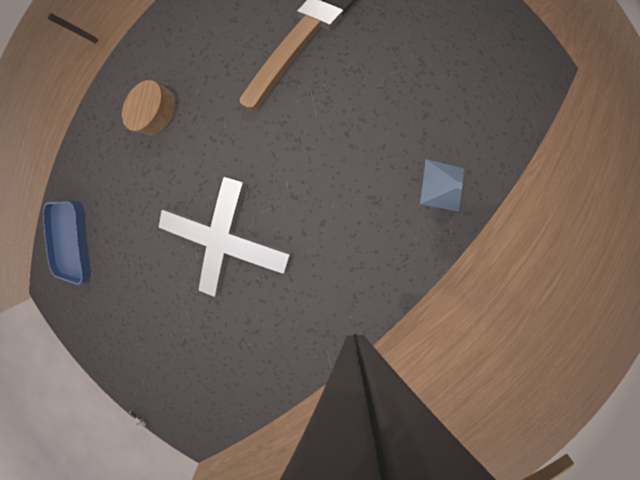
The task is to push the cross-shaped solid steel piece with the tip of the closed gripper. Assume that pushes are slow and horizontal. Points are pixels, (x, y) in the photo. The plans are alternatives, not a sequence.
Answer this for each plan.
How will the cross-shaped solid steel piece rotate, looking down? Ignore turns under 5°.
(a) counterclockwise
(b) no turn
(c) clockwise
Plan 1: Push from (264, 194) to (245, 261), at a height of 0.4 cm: c
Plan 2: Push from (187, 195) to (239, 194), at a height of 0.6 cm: c
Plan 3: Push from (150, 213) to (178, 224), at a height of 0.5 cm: b
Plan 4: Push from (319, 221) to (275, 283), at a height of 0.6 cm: c
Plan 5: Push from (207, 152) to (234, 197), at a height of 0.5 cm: c
